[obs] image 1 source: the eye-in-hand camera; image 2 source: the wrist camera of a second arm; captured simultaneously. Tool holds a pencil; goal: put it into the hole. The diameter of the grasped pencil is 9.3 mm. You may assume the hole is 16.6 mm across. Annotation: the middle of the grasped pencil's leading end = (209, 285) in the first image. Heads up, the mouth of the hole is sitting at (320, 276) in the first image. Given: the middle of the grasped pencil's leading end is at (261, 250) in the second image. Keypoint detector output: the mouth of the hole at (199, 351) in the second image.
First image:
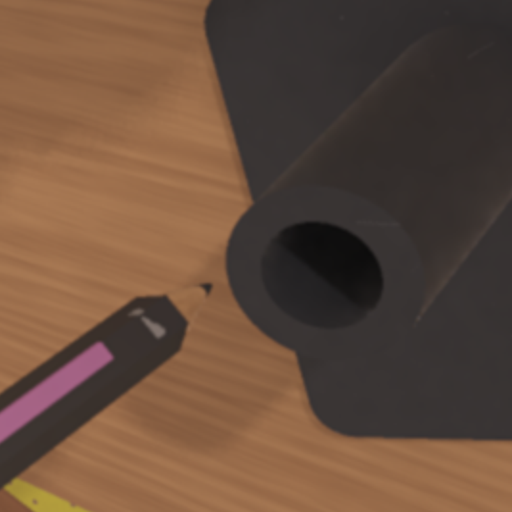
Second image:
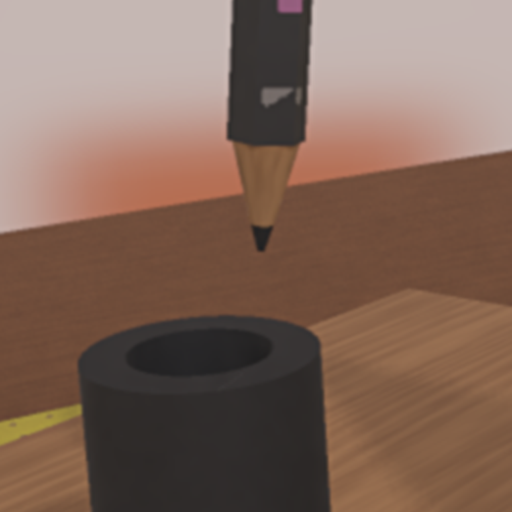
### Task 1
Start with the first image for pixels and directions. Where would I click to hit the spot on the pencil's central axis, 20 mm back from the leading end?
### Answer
(129, 345)
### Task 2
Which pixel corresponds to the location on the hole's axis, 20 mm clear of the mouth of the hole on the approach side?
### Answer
(255, 350)
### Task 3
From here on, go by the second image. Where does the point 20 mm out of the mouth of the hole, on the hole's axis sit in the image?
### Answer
(185, 174)
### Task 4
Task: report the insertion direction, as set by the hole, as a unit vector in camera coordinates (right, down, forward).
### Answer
[0.07, 0.99, 0.16]
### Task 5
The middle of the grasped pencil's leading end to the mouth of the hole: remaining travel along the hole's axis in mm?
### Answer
8.8 mm
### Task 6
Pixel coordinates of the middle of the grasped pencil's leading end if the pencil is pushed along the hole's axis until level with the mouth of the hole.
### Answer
(265, 323)
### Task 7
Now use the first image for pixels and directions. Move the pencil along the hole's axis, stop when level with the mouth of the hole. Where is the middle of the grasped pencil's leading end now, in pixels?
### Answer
(238, 255)
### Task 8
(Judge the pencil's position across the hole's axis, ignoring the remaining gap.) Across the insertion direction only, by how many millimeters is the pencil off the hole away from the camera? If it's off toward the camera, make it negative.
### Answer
+5.6 mm
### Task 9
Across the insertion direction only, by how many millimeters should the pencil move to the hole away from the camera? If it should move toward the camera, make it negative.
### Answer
-5.6 mm
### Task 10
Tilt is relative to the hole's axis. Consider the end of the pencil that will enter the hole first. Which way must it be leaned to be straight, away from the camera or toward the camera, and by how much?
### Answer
Toward the camera, 2°
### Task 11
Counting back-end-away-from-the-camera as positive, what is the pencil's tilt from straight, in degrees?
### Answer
-2 degrees
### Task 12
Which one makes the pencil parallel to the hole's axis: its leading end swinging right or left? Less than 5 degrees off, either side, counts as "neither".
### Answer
Left
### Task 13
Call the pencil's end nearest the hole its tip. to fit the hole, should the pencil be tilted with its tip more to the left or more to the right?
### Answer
left
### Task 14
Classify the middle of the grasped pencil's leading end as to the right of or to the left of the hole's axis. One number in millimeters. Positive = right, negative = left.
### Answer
-10.1
